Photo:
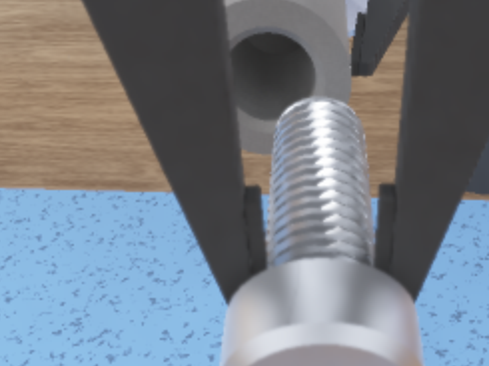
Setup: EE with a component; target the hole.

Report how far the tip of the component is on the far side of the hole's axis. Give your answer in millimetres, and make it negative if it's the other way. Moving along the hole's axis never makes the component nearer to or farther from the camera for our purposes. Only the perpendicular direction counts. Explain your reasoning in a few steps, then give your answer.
Tip at [319, 136], hole at [269, 83]
Gap along the axis ≈ 14.2 mm
Pushed straight in, it lands at [318, 104]
Its miss has a component of 17.7 px away from the camera
Scale that way ≈ 4.17 px/mm
Offset = 17.7 / 4.17 = 4.2 mm
Answer: 4.2
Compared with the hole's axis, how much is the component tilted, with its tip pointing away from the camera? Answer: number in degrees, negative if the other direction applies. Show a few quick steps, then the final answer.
Tip at [319, 136]
50 mm back along its center line: [321, 307]
If it were straight, that would be at [320, 296]
The difference has a component of 10.9 px away from the camera
At about 4.4 px/mm, that's 10.9 / 4.4 = 2.5 mm
Its back end leans asin(2.5 / 50) = 3° that way, so its tip points towards the camera
Answer: -3
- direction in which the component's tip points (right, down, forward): [-0.01, -0.75, 0.66]
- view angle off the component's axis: 33°
